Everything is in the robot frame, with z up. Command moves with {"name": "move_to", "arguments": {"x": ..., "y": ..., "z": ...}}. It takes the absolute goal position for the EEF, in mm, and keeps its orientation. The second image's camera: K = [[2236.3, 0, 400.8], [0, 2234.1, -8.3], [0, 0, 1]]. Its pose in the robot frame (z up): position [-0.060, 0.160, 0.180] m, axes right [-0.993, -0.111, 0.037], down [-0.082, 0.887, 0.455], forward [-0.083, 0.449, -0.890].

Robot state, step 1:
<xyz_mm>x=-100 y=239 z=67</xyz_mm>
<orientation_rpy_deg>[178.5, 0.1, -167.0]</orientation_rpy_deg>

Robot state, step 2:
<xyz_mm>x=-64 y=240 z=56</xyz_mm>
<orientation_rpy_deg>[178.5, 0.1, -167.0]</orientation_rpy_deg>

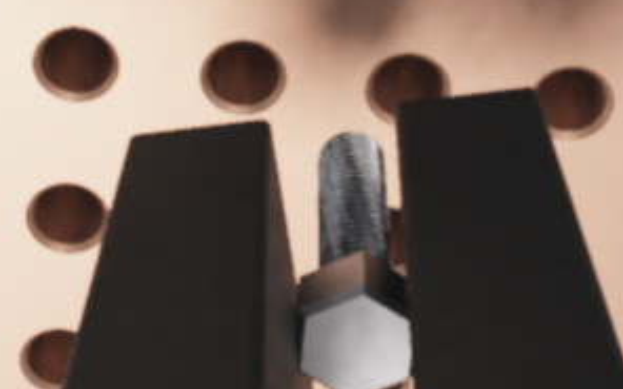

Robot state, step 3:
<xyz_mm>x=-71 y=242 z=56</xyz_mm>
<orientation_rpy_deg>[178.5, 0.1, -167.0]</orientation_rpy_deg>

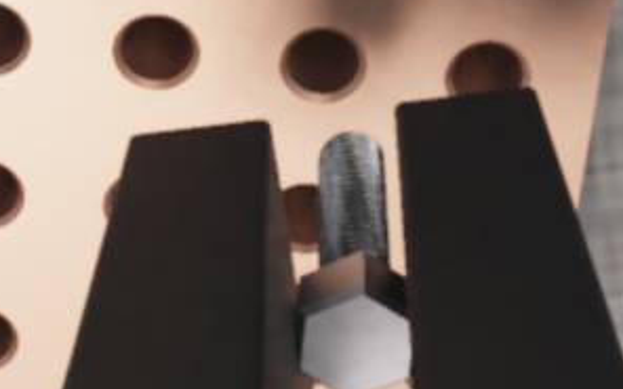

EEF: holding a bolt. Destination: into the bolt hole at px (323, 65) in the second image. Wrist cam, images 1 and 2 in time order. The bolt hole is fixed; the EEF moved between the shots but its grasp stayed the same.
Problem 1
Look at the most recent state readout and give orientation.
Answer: [178.5, 0.1, -167.0]

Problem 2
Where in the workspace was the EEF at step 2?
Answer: x=-64 y=240 z=56

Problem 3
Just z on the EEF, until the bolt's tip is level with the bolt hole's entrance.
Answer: {"name": "move_to", "arguments": {"x": -71, "y": 242, "z": 44}}
